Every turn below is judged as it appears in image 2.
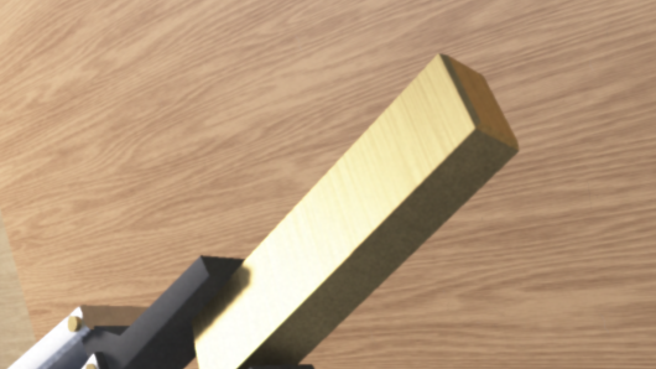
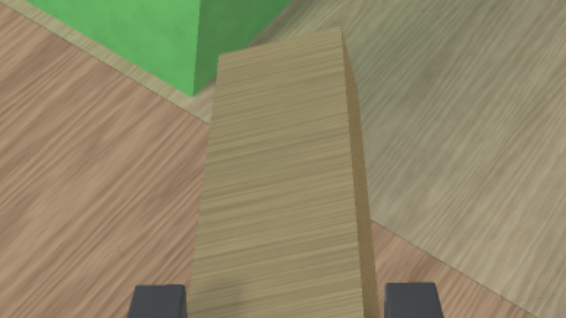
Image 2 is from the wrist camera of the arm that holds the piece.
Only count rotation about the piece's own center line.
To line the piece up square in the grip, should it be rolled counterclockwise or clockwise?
clockwise
